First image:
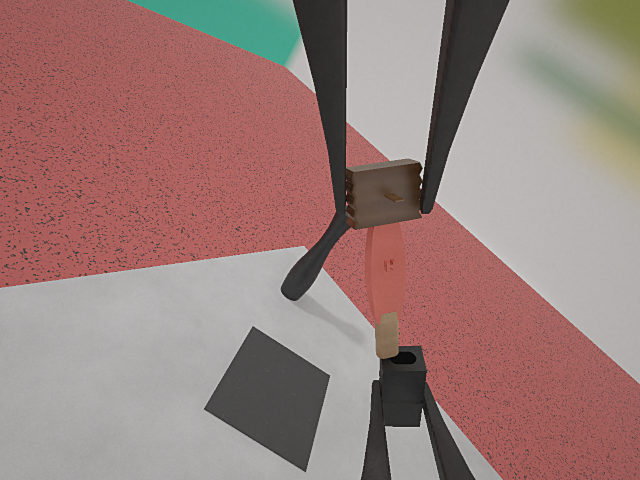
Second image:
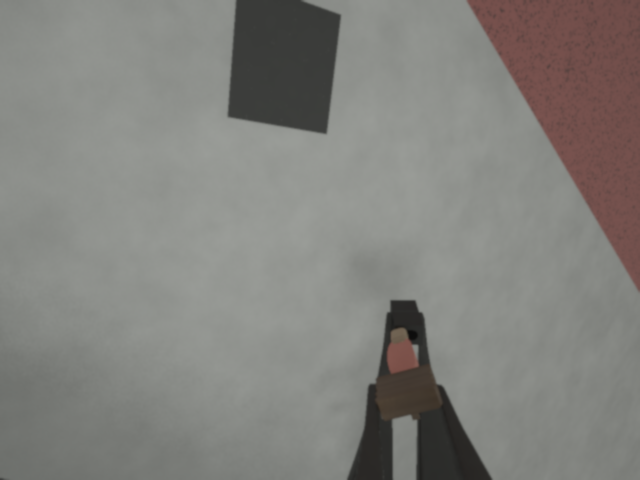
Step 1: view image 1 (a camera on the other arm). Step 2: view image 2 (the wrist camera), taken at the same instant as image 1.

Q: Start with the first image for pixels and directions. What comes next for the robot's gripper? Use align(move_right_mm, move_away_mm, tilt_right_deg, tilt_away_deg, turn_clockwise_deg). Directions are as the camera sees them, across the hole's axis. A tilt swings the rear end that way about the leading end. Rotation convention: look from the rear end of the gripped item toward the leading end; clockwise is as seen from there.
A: align(3.9, -0.5, 4, -8, 19)
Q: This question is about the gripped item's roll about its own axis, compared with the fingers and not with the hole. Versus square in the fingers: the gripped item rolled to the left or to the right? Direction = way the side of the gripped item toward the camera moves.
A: Right
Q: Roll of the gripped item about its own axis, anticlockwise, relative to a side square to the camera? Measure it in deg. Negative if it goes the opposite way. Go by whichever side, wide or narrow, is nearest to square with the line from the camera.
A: +23
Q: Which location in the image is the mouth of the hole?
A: (402, 357)
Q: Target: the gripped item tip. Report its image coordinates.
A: (387, 353)
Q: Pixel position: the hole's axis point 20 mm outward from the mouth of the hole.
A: (407, 296)
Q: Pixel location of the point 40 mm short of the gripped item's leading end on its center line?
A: (383, 206)
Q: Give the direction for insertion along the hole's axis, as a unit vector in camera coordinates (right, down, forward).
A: [0.05, 0.86, 0.51]
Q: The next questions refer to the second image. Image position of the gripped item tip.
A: (398, 333)
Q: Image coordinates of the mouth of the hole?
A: (408, 335)
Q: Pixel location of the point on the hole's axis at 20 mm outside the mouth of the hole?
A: (415, 366)
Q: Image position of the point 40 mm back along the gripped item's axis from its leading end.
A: (406, 386)
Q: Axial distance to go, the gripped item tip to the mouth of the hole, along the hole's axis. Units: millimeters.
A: 0 mm
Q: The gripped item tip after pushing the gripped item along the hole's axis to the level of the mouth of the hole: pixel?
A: (398, 332)
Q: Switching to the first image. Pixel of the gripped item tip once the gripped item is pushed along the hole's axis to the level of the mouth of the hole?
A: (387, 354)
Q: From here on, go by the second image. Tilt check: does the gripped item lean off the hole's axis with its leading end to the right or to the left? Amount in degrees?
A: Right, 1 deg
